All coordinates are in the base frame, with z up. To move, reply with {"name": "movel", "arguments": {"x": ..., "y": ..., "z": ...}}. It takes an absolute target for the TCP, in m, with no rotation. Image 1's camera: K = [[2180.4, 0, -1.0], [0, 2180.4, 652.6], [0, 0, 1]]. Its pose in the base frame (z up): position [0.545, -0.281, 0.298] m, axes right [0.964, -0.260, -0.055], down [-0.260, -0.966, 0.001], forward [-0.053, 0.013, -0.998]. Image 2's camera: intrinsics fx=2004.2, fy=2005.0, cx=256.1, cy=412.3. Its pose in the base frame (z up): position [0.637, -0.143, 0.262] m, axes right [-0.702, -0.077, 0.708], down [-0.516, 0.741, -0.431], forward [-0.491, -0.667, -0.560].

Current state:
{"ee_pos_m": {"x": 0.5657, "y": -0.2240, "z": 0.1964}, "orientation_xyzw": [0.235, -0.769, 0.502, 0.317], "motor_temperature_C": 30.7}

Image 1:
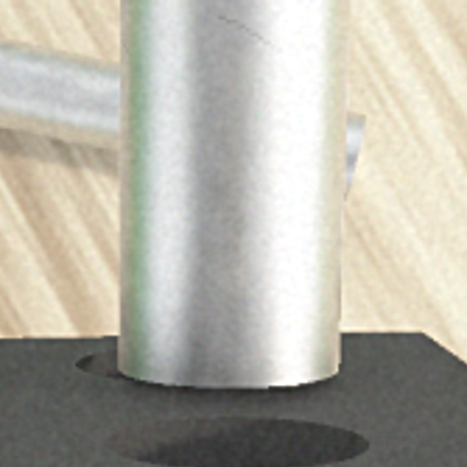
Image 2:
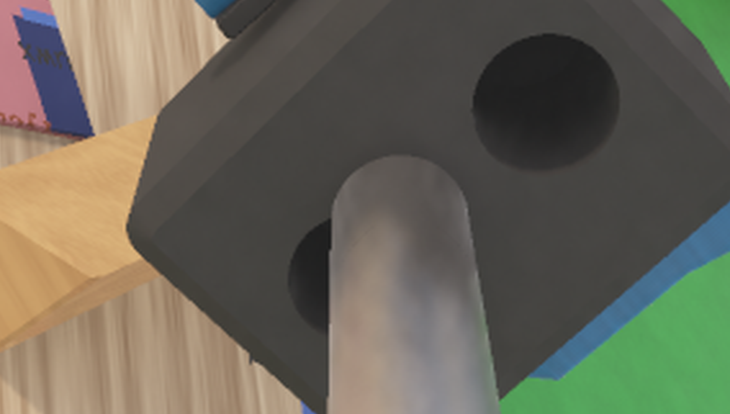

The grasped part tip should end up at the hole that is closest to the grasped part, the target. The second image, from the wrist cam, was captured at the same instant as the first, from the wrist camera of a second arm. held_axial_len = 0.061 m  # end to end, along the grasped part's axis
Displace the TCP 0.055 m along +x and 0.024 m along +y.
{"name": "movel", "arguments": {"x": 0.6207, "y": -0.2000, "z": 0.1964}}
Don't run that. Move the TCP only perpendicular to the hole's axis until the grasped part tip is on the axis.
{"name": "movel", "arguments": {"x": 0.5642, "y": -0.2217, "z": 0.1904}}
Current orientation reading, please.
[0.235, -0.769, 0.502, 0.317]
